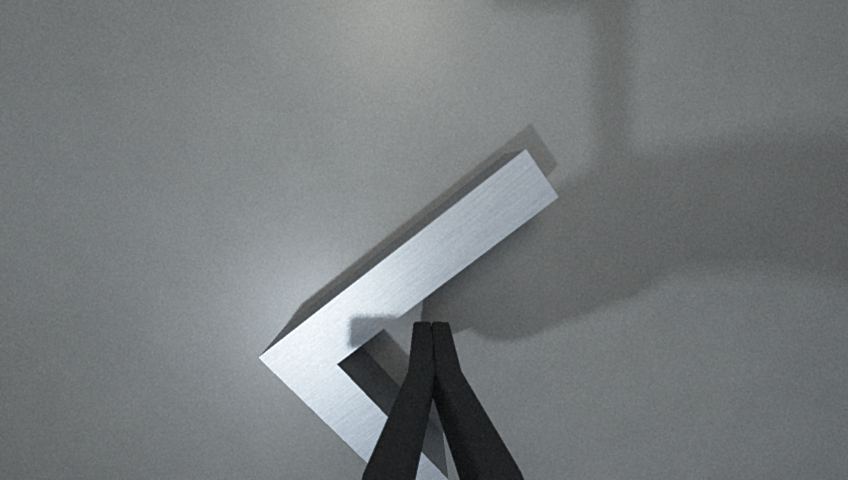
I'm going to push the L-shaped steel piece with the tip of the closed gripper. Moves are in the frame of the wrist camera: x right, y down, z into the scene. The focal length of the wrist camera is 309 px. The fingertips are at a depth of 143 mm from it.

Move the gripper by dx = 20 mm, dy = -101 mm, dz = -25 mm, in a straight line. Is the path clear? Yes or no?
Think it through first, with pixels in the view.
Path of the gripper's tip: [430, 337] to [484, 95]
Height above the table: 11 mm to 15 mm
After 18 mm, a finger hits the L-shaped steel piece at [422, 286].
Answer: No
